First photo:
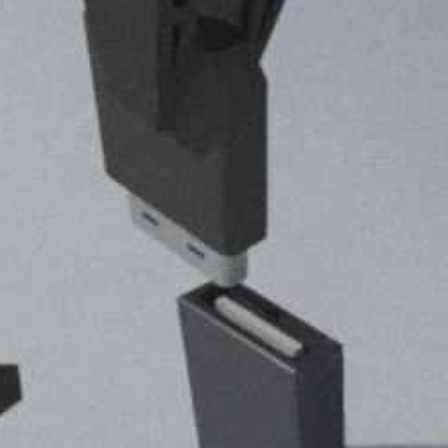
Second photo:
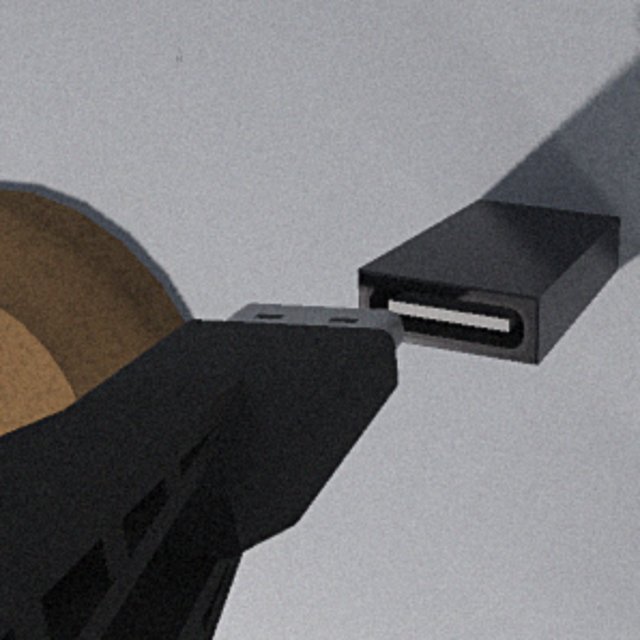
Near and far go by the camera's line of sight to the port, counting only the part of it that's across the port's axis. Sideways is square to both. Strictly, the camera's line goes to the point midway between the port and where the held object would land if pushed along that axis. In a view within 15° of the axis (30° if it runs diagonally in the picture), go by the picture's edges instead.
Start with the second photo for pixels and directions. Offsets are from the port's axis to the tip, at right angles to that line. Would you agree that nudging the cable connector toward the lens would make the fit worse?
No
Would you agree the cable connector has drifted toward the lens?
No
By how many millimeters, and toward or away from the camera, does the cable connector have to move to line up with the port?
13 mm toward the camera.
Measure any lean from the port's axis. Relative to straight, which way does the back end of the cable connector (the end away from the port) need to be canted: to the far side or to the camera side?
Far side
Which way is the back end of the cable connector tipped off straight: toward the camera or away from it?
The back end is tipped toward the camera.
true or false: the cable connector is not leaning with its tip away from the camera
false
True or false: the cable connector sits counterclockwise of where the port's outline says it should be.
True.
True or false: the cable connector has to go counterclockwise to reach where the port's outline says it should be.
False.
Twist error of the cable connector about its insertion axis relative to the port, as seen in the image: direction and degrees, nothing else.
counterclockwise 3°
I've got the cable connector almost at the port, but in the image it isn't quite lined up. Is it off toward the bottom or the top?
top
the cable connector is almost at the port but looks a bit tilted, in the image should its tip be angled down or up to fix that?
its tip should be angled down.
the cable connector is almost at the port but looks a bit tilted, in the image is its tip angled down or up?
its tip is angled up.
